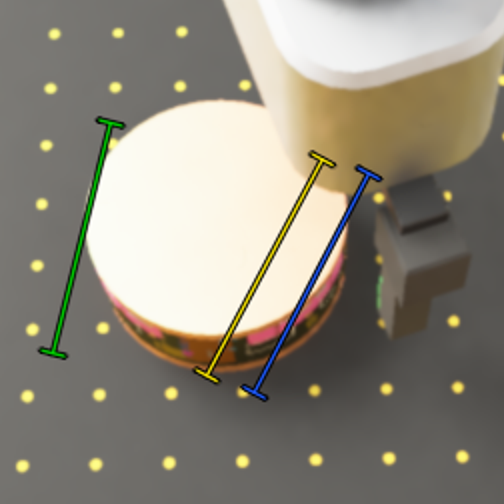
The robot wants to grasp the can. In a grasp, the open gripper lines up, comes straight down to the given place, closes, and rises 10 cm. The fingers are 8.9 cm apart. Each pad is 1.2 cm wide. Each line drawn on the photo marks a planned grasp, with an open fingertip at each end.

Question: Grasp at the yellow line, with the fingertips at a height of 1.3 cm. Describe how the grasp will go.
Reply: It's held firmly, and lifts cleanly.
